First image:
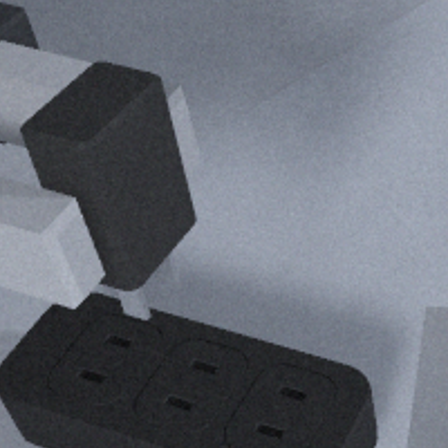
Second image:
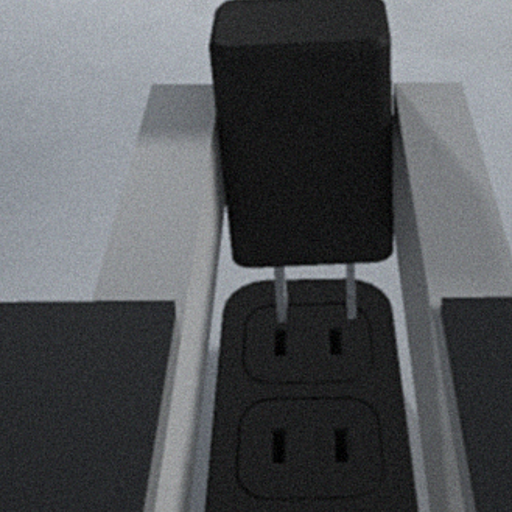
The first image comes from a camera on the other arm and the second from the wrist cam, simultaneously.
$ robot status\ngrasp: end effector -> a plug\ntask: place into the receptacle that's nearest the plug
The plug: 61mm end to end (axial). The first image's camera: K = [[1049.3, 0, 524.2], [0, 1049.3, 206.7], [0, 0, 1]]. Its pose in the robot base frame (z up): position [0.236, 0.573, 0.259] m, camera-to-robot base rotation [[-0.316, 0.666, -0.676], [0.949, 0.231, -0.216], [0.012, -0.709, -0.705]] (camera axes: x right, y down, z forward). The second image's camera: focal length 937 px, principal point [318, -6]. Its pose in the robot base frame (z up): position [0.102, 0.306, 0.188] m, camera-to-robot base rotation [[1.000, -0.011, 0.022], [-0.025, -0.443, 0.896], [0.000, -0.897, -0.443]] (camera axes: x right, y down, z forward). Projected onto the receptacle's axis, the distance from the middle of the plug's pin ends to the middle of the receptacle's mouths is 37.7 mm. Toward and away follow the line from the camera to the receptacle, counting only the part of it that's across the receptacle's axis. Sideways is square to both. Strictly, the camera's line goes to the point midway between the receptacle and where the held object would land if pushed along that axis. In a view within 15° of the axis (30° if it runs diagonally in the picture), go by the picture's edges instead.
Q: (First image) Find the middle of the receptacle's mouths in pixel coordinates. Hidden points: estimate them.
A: [191, 384]

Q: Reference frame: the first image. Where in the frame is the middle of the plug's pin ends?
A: [153, 298]

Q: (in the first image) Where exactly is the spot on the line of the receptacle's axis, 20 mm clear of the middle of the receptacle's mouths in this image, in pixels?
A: [175, 338]

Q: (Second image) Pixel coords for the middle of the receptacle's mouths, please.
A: [309, 445]

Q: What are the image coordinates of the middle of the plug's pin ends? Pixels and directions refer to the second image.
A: [317, 308]

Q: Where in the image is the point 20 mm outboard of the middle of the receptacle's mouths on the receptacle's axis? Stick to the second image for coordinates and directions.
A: [309, 374]

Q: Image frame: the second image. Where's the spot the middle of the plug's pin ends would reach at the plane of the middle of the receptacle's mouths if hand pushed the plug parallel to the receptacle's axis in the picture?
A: [317, 448]

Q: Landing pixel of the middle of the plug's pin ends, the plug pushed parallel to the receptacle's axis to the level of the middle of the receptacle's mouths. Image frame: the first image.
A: [186, 387]

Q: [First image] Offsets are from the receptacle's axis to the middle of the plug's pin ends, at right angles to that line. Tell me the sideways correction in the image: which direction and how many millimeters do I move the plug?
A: Right, 2 mm

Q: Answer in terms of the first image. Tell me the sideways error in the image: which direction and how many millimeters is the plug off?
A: Left, 2 mm

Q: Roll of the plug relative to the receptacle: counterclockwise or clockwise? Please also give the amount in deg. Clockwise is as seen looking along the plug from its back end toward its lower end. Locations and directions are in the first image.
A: 0.6 deg clockwise

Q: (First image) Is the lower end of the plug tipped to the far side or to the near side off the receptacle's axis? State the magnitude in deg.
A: 1.8 deg to the near side

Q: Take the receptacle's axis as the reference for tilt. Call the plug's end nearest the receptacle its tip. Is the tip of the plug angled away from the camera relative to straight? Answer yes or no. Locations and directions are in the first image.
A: no

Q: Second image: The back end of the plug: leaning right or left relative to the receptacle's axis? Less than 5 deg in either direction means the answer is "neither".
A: neither

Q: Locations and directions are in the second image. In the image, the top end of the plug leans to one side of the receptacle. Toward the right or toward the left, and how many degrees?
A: Toward the left, 2.6°
